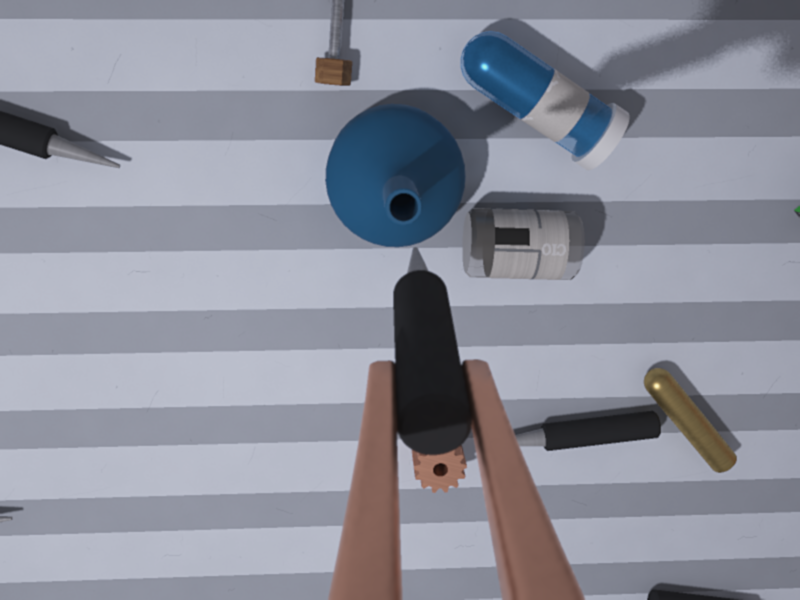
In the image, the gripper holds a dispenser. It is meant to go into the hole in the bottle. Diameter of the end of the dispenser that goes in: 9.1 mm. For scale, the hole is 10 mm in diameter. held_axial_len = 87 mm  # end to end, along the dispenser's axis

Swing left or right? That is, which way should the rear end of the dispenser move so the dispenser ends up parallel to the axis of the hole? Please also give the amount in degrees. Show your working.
Tip at (415, 250)
50 mm back along its center line: (424, 331)
If it were straight, that would be at (430, 303)
The difference has a component of 5.6 px left
At about 4.36 px/mm, that's 5.6 / 4.36 = 1.3 mm
Its rear end leans asin(1.3 / 50) = 1° that way, so its tip points right
Answer: Right, 1°
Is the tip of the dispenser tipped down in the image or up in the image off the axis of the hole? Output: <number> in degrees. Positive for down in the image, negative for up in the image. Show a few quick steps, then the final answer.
Tip at (415, 250)
50 mm back along its center line: (424, 331)
If it were straight, that would be at (430, 303)
The difference has a component of 28.8 px down in the image
At about 4.13 px/mm, that's 28.8 / 4.13 = 7.0 mm
Its rear end leans asin(7.0 / 50) = 8° that way, so its tip points up in the image
Answer: -8
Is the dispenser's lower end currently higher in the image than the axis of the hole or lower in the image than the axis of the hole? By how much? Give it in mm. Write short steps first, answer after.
Tip at (415, 250), hole at (403, 207)
Gap along the axis ≈ 44.2 mm
Pushed straight in, it lands at (406, 219)
Its miss has a component of 12.0 px down in the image
Scale that way ≈ 2.84 px/mm
Offset = 12.0 / 2.84 = 4.2 mm
Answer: Lower, 4.2 mm
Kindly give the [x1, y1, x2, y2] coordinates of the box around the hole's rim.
[389, 192, 417, 221]
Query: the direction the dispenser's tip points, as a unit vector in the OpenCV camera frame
[-0.02, -0.44, 0.90]
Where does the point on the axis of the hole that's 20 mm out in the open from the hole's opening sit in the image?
(407, 218)
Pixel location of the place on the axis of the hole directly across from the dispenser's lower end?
(411, 235)
